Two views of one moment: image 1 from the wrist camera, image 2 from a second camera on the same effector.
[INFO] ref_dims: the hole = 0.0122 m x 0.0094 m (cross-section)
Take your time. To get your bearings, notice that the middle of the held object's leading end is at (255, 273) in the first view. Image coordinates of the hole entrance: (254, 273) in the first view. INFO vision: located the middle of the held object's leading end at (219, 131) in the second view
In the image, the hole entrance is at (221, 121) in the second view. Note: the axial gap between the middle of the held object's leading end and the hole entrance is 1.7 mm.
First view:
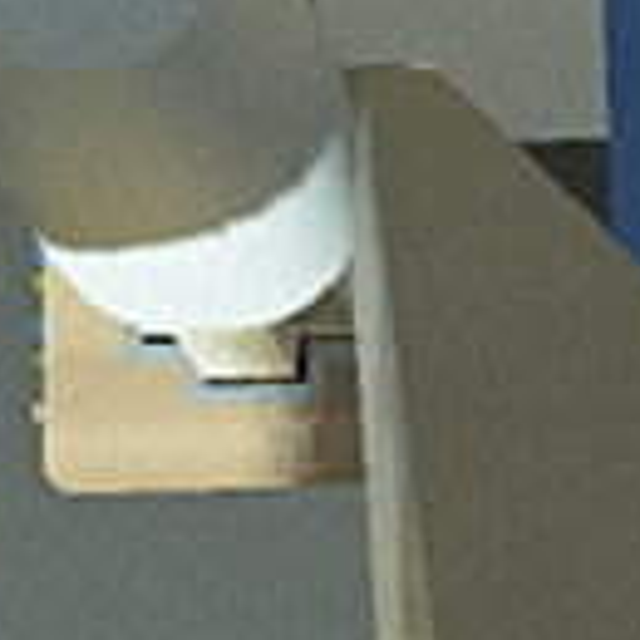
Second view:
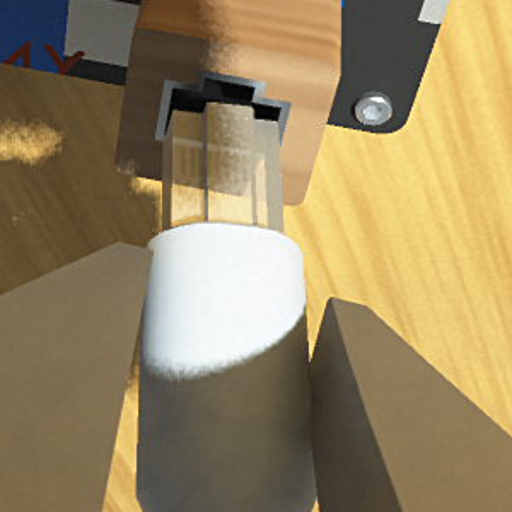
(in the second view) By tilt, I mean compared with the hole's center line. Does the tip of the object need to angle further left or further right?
Further right
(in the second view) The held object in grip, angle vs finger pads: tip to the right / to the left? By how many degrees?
Left, 11°
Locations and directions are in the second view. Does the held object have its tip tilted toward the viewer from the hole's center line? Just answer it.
Yes
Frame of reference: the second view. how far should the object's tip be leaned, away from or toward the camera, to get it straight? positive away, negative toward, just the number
+14°
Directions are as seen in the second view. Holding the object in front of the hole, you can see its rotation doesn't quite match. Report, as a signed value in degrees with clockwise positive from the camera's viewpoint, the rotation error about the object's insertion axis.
+3 degrees
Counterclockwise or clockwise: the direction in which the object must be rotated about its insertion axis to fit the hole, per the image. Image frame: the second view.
counterclockwise
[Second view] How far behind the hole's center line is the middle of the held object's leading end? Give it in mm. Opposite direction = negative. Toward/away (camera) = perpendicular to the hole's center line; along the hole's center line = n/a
0
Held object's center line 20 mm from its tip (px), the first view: (191, 157)
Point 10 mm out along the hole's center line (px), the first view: (252, 266)
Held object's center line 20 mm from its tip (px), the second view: (222, 298)
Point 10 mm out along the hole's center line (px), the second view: (213, 183)
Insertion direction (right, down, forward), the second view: [0.15, -0.59, 0.79]
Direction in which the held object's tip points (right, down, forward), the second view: [0.03, -0.78, 0.63]
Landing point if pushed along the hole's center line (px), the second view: (221, 121)
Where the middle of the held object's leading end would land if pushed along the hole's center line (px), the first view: (255, 274)
